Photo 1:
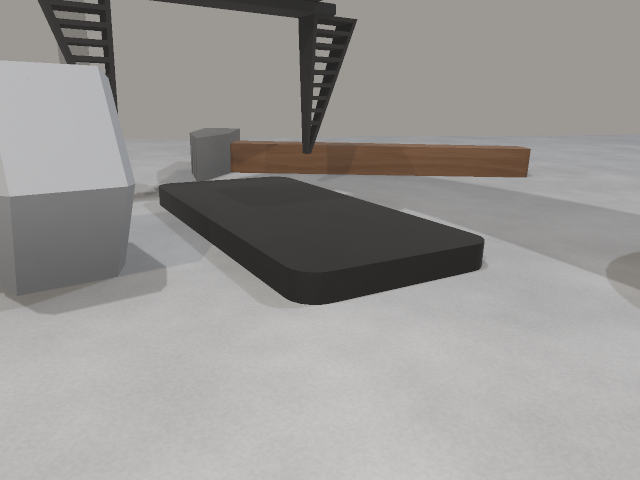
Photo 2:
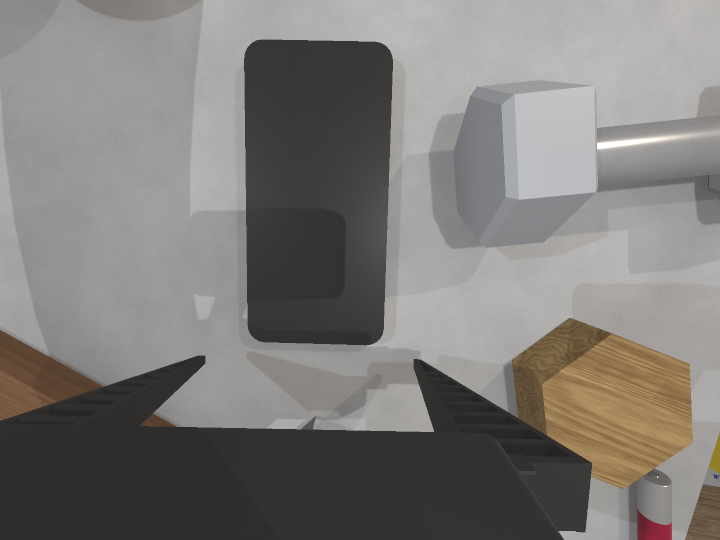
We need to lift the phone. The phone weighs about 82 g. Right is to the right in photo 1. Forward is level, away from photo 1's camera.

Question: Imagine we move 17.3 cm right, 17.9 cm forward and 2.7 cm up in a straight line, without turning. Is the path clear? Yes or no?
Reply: Yes
